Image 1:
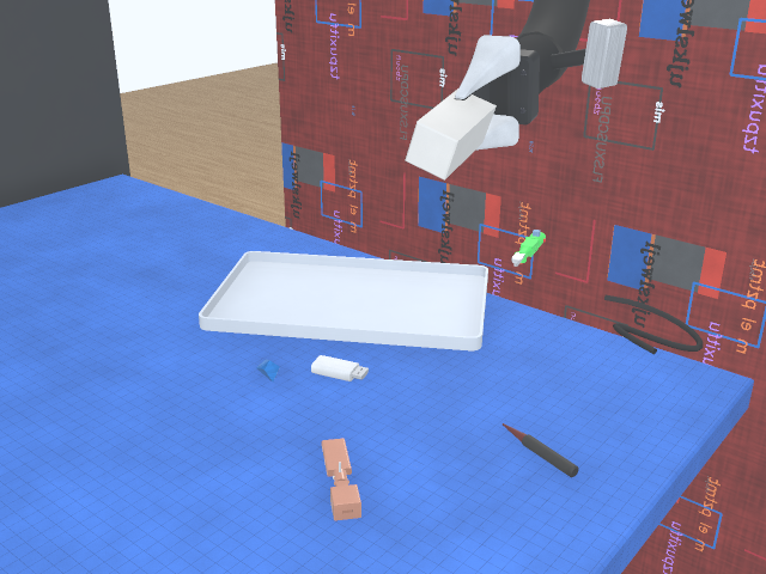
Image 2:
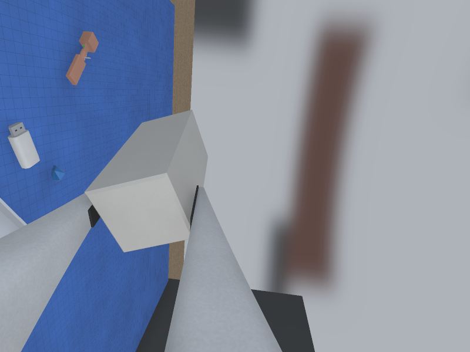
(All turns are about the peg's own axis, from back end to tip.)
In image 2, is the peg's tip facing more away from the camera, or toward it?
Away
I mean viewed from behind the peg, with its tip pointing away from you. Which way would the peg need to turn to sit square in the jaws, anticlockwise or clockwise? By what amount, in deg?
20° clockwise
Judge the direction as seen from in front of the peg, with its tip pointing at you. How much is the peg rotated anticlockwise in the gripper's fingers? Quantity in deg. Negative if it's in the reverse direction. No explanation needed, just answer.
-20
